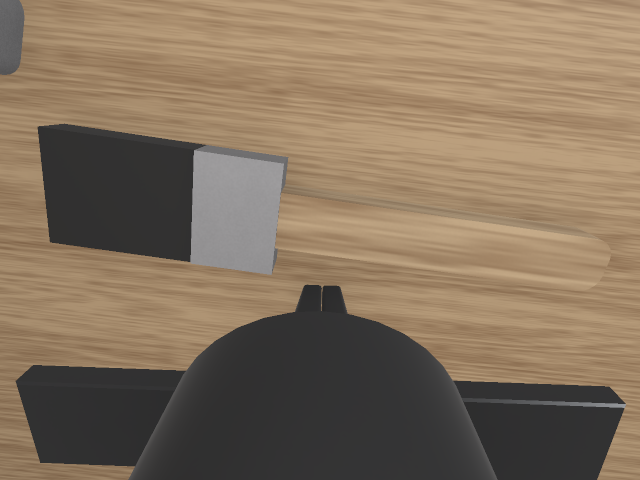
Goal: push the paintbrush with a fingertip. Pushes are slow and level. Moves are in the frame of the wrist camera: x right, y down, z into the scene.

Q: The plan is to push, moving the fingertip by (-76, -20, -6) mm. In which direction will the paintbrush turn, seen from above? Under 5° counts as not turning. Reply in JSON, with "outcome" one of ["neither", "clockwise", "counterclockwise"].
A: {"outcome": "neither"}

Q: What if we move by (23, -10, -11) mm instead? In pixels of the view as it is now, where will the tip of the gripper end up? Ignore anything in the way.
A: (393, 273)
